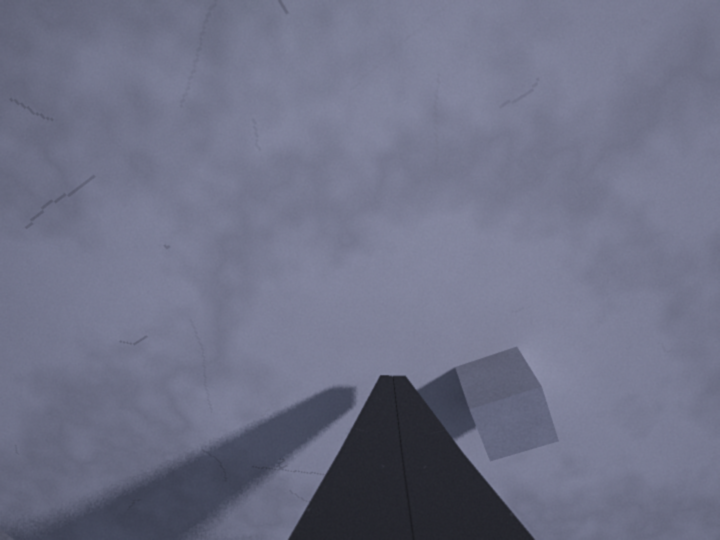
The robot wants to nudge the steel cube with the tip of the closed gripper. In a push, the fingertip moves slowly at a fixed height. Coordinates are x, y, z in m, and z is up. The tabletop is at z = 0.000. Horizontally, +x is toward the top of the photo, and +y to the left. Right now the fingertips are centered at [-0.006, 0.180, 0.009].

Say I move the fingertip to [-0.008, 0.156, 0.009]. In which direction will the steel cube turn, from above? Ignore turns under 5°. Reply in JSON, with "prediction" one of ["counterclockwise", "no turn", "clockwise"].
{"prediction": "clockwise"}
